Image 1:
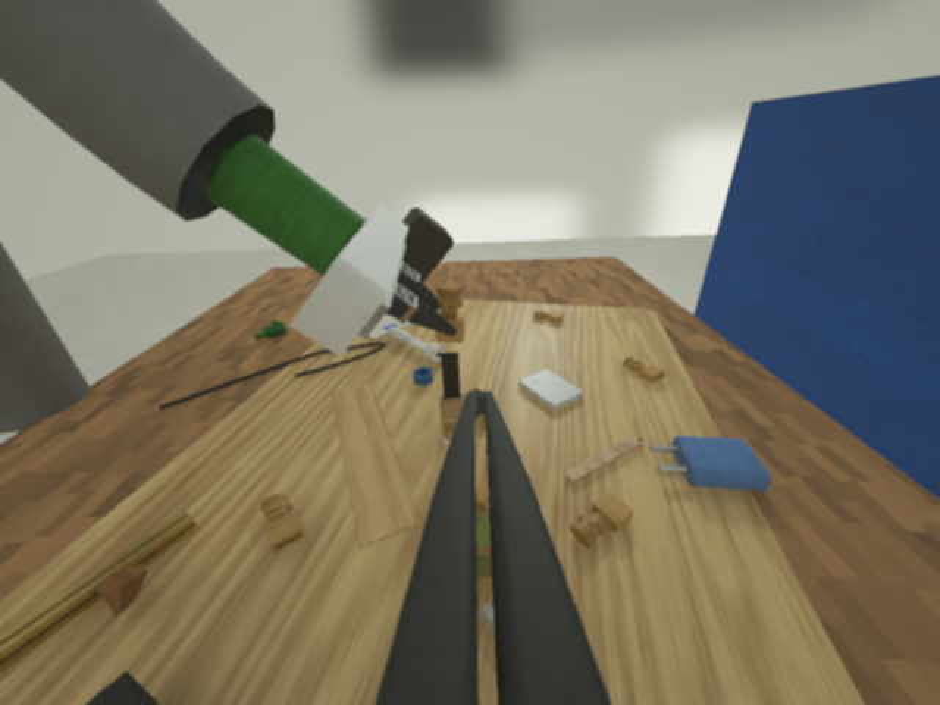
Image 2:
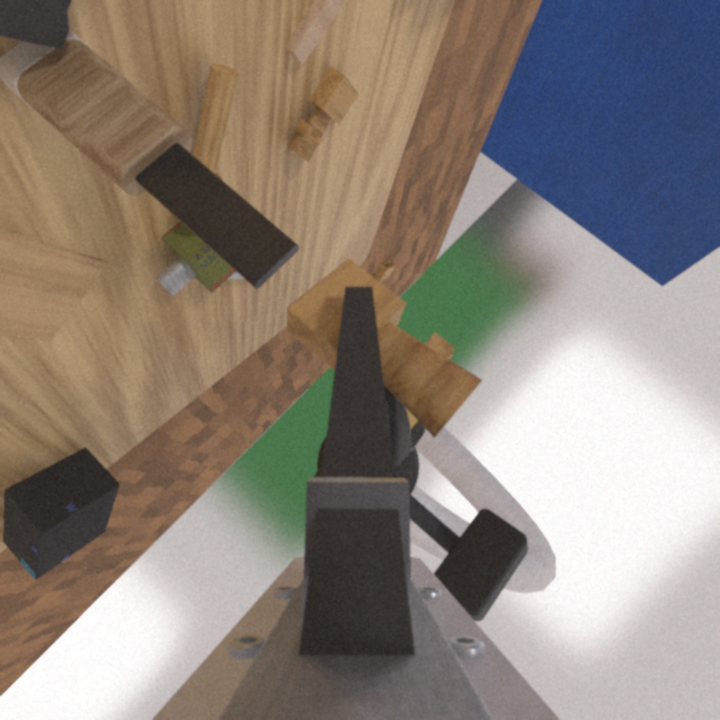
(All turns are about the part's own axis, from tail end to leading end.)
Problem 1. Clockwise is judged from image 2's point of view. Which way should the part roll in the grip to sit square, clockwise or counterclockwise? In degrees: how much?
Counterclockwise, 16°
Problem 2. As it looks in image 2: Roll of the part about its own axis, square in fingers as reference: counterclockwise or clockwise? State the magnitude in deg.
Clockwise, 16°
